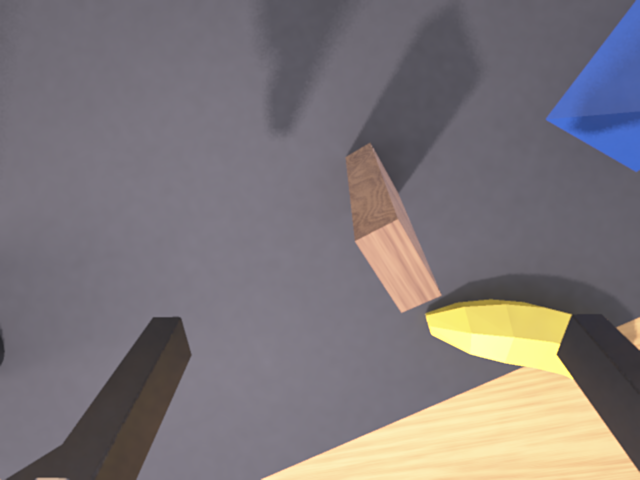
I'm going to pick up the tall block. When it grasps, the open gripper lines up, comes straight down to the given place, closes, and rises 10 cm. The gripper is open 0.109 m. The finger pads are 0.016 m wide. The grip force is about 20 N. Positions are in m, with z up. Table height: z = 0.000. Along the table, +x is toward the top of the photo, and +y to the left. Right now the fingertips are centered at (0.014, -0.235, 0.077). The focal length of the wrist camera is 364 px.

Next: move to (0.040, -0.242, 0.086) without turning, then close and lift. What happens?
The fingers miss it, and close on air.
